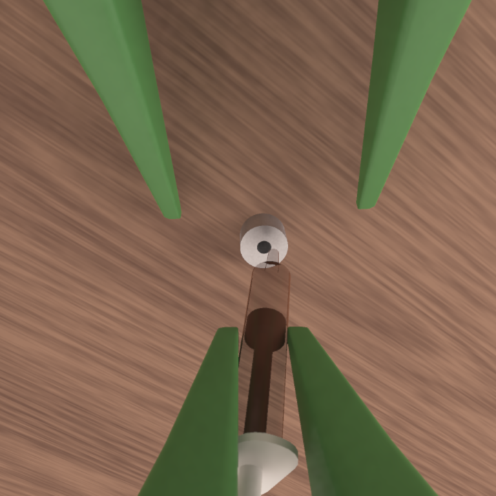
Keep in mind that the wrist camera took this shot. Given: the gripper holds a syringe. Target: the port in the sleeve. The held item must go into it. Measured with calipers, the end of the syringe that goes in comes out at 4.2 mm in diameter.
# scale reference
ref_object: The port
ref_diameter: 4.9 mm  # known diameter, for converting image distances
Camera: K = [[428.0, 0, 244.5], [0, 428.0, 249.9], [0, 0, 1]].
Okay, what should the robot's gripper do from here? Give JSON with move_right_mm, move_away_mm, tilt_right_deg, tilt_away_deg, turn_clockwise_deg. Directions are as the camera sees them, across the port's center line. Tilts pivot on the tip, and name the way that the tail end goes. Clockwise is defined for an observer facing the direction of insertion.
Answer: {"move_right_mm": -2.9, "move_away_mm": 1.3, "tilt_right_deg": 9, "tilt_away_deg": -9, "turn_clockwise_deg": 0}

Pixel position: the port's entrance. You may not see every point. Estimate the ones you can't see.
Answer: [264, 247]

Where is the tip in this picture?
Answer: [273, 252]

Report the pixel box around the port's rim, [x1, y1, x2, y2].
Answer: [256, 240, 271, 253]

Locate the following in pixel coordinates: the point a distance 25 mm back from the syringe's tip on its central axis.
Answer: [267, 308]

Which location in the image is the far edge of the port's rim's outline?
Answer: [264, 253]

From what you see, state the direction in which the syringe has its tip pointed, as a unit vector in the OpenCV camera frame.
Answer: [0.12, -0.60, 0.79]

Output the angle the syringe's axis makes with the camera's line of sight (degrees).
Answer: 38

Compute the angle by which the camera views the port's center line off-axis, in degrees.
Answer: 27

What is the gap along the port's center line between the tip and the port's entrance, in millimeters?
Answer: 7.3

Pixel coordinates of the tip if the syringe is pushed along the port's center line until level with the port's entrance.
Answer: [272, 242]

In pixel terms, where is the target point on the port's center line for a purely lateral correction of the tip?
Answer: [265, 257]

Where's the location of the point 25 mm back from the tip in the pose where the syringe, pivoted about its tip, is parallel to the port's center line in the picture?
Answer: [280, 296]
